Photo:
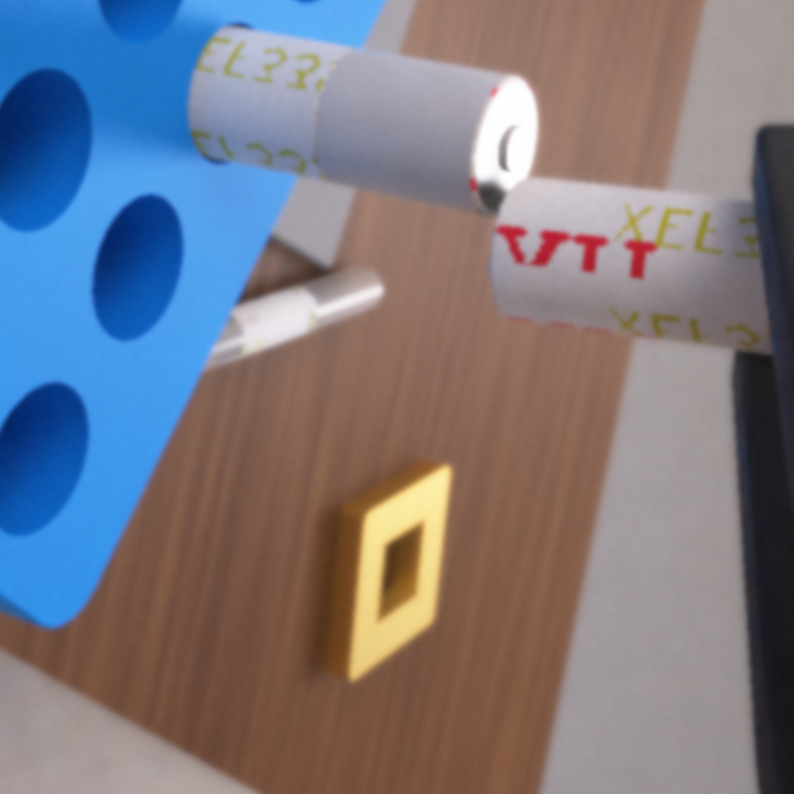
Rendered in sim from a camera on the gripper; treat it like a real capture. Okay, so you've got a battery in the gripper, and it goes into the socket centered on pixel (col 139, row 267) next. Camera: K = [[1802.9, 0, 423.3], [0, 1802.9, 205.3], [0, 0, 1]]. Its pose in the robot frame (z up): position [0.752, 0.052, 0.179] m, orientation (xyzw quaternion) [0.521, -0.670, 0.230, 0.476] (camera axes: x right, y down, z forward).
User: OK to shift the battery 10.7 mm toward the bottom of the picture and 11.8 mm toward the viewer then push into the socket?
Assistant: Not yet. Swing the battery's back end 5° toward the bottom of the picture and 3° toward the viewer, pivoting on its tip. Then make that move, and guide it straight in.
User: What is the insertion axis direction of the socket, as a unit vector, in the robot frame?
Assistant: [0.00, 0.00, -1.00]
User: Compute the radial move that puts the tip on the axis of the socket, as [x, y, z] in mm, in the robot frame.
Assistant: [-3.6, 15.5, 0.0]
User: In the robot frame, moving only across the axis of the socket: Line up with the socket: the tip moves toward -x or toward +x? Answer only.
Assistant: -x
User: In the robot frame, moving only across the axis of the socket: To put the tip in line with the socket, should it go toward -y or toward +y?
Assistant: +y
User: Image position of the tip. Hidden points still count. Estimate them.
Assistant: (514, 247)
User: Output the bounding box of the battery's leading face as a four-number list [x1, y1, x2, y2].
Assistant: [488, 177, 538, 317]
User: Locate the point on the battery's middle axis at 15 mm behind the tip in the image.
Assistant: (659, 265)
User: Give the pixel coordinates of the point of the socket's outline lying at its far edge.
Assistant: (180, 275)
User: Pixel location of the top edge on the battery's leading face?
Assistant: (524, 177)
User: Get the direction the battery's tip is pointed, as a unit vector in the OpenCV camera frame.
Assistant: [-0.92, -0.10, 0.38]
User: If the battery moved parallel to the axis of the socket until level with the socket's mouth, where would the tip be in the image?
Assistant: (223, 183)
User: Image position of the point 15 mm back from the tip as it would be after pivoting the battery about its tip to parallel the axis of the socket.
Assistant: (653, 278)
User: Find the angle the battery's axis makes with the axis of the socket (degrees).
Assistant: 6°
